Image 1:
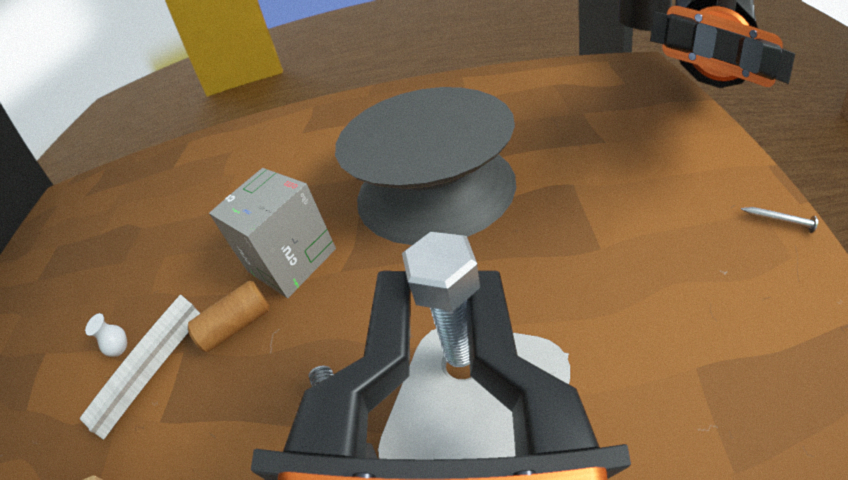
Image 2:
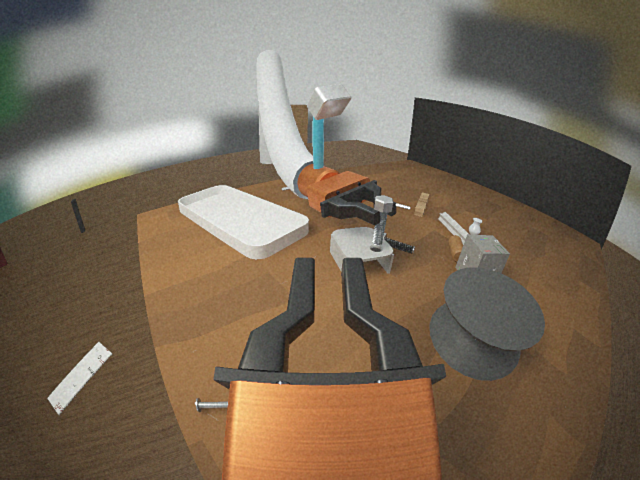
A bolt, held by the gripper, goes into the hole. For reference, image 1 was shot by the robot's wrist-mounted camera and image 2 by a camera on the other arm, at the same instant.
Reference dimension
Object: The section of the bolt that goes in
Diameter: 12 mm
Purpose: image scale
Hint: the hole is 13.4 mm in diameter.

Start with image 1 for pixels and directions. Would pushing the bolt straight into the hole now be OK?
Yes. It's lined up and straight, so push it straight in.
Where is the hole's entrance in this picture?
(462, 362)
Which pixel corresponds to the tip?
(460, 353)
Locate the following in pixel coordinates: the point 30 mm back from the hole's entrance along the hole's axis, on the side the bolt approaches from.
(452, 319)
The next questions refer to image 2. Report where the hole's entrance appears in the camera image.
(376, 248)
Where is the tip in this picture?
(377, 243)
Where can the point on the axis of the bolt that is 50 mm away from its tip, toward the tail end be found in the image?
(383, 202)
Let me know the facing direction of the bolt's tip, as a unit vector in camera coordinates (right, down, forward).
[-0.04, 0.86, 0.51]
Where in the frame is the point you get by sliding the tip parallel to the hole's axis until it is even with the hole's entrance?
(376, 248)
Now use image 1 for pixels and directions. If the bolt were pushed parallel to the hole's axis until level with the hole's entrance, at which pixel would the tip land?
(462, 362)
